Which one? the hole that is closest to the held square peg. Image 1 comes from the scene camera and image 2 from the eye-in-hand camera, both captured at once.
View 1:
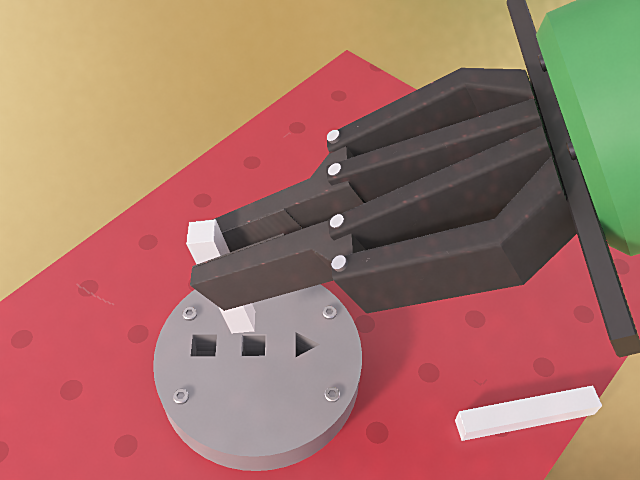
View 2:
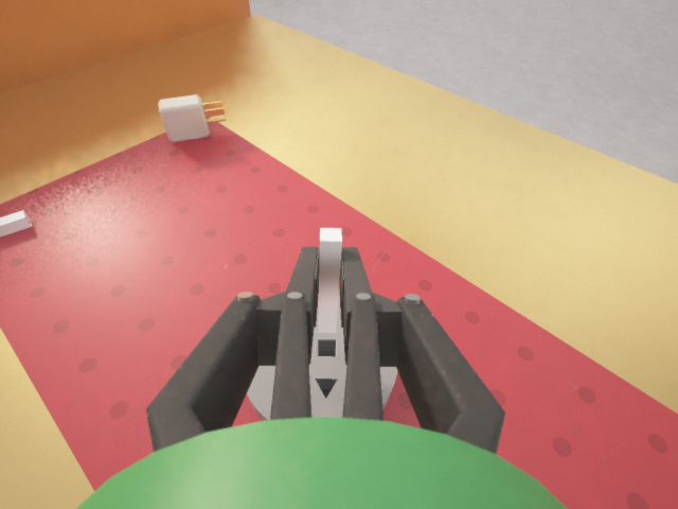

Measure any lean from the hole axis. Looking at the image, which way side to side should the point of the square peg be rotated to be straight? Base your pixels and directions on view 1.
Left
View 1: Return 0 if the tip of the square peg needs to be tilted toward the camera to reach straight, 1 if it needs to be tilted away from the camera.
1
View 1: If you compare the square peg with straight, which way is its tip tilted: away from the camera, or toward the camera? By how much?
Toward the camera, 3 degrees
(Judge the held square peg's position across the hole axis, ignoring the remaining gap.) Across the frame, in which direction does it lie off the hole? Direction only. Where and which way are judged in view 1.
left
